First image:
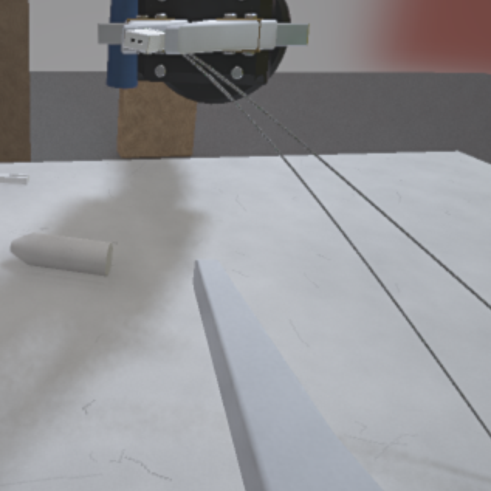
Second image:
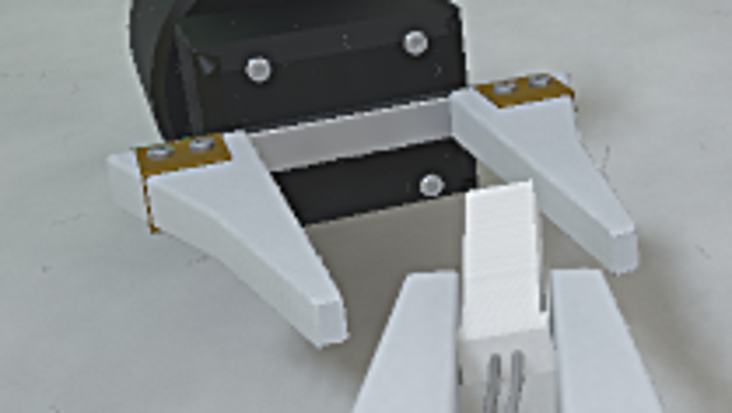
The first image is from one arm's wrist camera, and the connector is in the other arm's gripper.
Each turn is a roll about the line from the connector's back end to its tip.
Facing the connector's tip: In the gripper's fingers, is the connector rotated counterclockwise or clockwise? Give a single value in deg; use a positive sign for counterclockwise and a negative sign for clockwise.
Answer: -10.3
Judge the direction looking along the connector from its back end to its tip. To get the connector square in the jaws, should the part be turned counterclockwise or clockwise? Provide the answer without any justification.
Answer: Clockwise
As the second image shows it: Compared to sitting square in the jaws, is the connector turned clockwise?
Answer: No
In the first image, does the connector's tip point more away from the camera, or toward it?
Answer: Toward
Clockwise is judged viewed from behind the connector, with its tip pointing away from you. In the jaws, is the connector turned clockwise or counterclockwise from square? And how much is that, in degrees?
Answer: Counterclockwise, 10.3 degrees
